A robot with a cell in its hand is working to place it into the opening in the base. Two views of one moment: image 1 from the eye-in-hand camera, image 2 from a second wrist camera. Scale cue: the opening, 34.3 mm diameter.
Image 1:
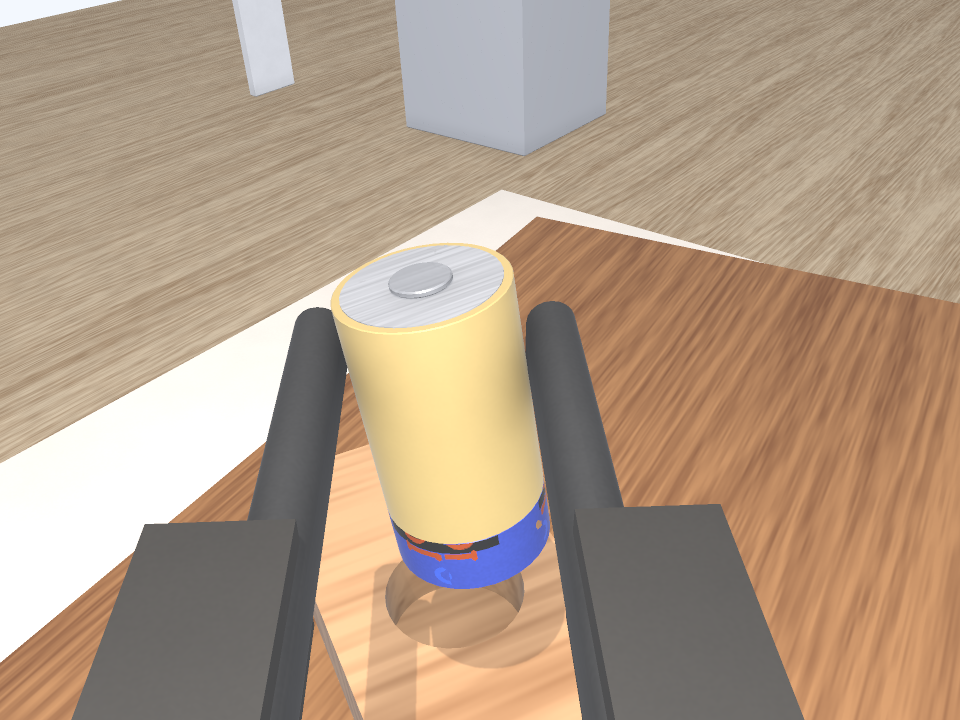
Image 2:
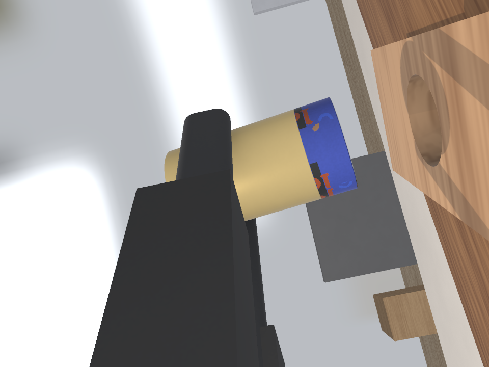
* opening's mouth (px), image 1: (454,589)
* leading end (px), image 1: (474,531)
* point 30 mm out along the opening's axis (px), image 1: (446,500)
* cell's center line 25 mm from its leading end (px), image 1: (454,440)
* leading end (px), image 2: (344,142)
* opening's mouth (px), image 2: (423,121)
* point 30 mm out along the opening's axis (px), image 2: (341,140)
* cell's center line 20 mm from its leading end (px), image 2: (288,159)
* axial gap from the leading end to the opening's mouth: 31 mm
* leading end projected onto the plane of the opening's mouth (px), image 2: (434,120)
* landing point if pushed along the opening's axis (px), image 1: (480,624)
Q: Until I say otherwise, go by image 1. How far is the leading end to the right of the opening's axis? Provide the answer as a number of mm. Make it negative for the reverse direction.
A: +6
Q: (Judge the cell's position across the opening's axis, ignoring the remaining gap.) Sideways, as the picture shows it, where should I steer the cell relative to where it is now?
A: Further left
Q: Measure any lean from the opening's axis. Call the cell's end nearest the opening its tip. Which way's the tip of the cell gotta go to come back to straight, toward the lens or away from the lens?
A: Away
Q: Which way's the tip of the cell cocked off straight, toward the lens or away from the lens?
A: Toward
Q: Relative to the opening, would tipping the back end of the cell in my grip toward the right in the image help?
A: Yes
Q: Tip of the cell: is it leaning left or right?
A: Right.
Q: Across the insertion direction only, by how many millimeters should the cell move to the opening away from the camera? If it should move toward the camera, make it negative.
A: +11 mm
